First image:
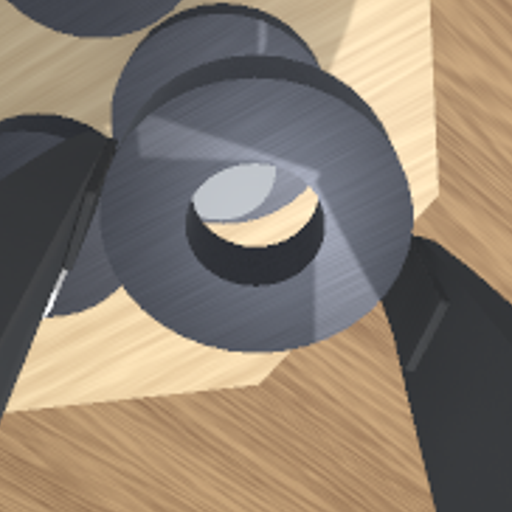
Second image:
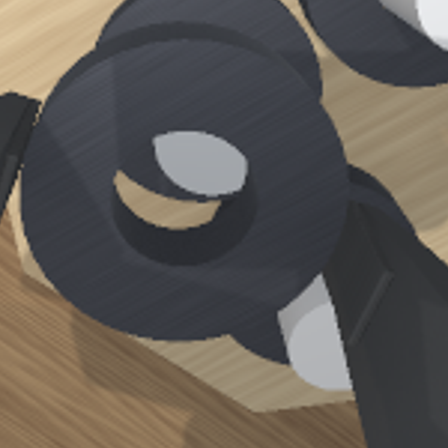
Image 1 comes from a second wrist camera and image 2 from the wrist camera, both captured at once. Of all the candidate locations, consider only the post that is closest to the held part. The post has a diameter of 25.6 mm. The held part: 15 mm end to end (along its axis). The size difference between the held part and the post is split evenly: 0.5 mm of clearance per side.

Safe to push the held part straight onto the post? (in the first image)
No. Move the held part 7.8 mm left and 0.6 mm away from the camera. Then slide it straight on.
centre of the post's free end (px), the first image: (219, 169)
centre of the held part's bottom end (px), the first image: (255, 191)
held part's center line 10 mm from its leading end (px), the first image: (255, 214)
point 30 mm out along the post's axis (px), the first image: (214, 235)
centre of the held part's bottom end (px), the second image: (179, 168)
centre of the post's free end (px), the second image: (214, 141)
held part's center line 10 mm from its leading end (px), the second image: (183, 189)
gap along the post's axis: 12.3 mm
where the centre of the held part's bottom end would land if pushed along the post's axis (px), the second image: (177, 143)
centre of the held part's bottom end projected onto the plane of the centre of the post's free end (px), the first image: (253, 167)
